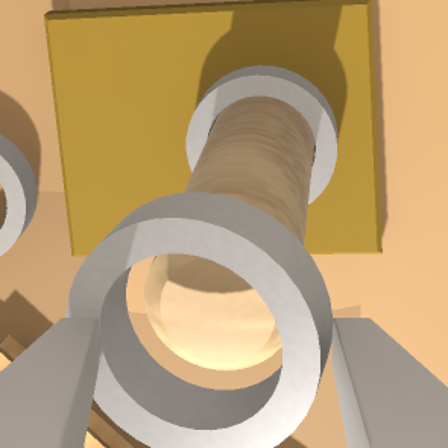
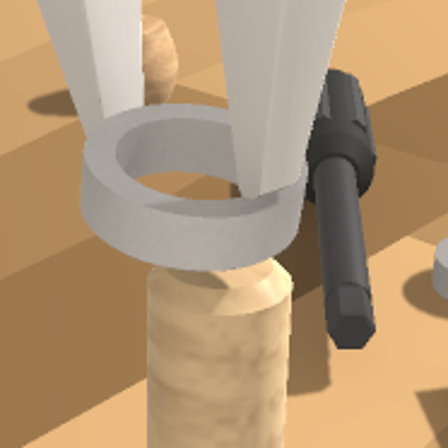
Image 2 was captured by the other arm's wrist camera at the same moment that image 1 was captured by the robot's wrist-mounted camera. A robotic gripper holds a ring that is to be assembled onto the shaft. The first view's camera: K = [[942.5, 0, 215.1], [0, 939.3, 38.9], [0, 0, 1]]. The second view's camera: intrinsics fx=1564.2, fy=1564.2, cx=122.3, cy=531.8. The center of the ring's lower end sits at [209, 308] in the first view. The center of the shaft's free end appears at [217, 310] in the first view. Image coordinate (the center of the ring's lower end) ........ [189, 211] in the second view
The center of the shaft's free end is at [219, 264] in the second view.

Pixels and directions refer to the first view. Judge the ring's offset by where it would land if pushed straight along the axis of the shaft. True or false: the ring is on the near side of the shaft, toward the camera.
True
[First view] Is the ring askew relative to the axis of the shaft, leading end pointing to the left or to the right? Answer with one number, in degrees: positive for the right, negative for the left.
+9
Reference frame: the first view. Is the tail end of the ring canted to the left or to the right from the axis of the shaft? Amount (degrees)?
Left, 9°
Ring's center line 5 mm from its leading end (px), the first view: [192, 336]
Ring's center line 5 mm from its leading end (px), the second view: [194, 167]
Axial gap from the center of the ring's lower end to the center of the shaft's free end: 6.9 mm
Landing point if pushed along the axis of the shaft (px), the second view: [188, 274]
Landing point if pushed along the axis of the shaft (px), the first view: [220, 272]
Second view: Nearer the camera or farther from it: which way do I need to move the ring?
Farther from it.
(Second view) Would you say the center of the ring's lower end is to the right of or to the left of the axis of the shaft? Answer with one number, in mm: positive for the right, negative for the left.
-3.2
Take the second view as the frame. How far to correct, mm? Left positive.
-3.2 mm
